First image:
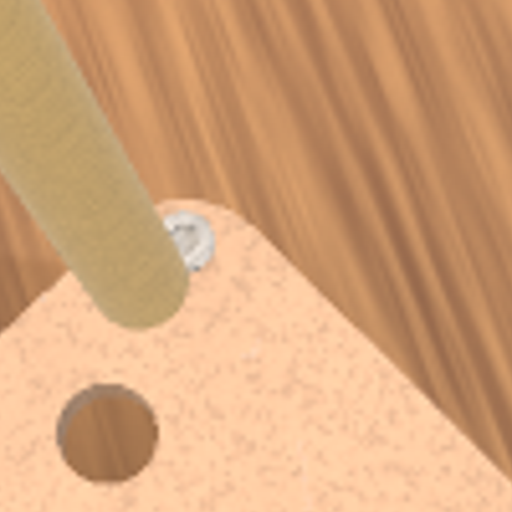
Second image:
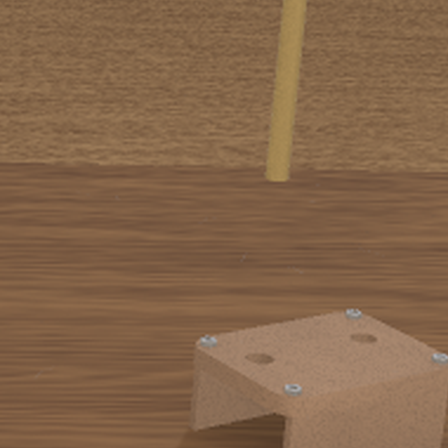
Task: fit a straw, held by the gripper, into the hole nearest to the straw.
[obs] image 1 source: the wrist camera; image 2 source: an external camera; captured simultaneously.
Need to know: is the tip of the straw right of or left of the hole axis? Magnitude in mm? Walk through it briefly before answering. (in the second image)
Bottom at x=276, y=177, hole at x=259, y=358
Gap along the axis ≈ 57.5 mm
Pushed straight in, it lands at x=259, y=349
Its miss has a component of 1.8 px left
Scale that way ≈ 3.15 px/mm
Offset = 1.8 / 3.15 = 0.6 mm
Answer: Left, 0.6 mm

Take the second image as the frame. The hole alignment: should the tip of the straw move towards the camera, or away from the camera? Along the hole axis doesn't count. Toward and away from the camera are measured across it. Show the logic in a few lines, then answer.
Bottom at x=276, y=177, hole at x=259, y=358
Gap along the axis ≈ 57.5 mm
Pushed straight in, it lands at x=259, y=349
Its miss has a component of 9.0 px away from the camera
Scale that way ≈ 1.15 px/mm
Offset = 9.0 / 1.15 = 7.8 mm
Answer: Towards

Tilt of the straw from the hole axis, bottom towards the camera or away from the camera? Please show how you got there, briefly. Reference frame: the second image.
If it were straight, the straw would be seen about 73° from end-on
It's seen about 71° from end-on
Its top leans 73 - 71 = 2° towards the camera, so its bottom points away from the camera
Answer: Away

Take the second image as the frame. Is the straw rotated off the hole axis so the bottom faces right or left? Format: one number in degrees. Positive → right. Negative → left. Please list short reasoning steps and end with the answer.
Bottom at x=276, y=177
50 mm back along its center line: x=292, y=22
If it were straight, that would be at x=293, y=20
The difference has a component of 0.1 px right
At about 3.31 px/mm, that's 0.1 / 3.31 = 0.0 mm
Its top leans asin(0.0 / 50) = 0° that way
Answer: 0

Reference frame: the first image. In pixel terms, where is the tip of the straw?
x=139, y=281

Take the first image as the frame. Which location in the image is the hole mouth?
x=107, y=433

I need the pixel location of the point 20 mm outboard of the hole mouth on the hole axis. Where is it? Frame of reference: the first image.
x=84, y=392

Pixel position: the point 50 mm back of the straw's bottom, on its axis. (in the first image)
x=21, y=94

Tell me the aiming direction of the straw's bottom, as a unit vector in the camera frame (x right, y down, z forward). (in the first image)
[0.25, 0.32, 0.91]

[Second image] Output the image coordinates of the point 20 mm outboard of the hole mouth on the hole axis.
x=266, y=299

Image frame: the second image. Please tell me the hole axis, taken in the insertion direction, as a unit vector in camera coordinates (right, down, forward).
[-0.08, 0.94, 0.33]

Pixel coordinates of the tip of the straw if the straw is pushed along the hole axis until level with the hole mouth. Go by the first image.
x=195, y=422
